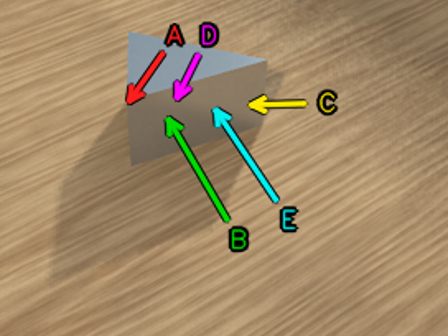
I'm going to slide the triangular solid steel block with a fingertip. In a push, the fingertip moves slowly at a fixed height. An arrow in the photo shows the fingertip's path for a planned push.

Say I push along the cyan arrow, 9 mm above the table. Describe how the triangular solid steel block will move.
It slides, and turns counterclockwise by about 35° (seen from above).
